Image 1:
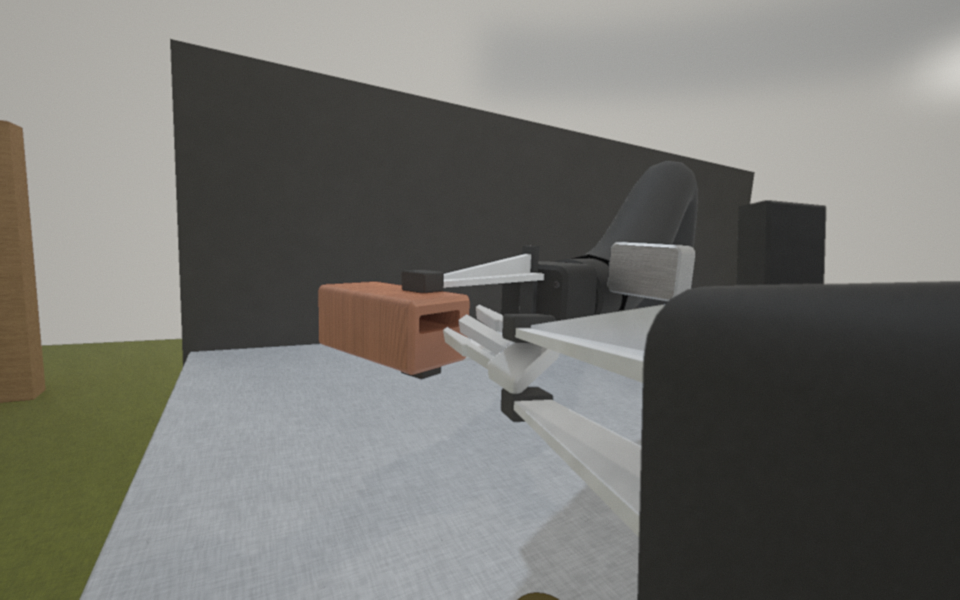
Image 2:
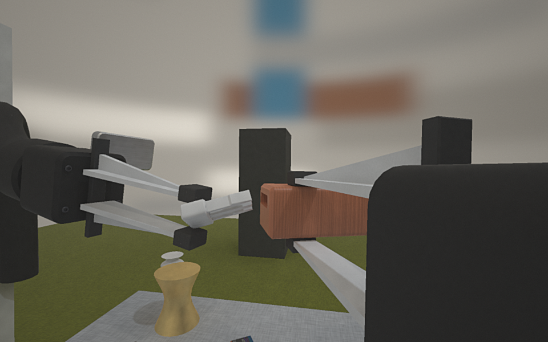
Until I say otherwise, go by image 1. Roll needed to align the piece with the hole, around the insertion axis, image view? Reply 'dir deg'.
cw 26.7
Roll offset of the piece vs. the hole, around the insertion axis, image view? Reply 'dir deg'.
ccw 26.7
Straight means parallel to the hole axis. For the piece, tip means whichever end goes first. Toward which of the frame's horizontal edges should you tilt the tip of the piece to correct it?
Toward the bottom edge
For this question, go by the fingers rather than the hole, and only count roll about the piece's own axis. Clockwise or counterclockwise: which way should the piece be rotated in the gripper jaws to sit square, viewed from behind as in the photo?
Clockwise
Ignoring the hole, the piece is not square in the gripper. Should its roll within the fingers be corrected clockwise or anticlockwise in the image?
Clockwise
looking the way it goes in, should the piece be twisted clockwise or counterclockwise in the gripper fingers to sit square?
clockwise
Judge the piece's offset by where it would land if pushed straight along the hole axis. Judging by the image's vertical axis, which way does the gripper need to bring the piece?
Down
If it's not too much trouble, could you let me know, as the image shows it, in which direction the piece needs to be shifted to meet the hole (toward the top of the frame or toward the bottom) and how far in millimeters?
Toward the bottom of the frame, 1.3 mm
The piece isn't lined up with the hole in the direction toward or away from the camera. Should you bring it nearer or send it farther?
Nearer
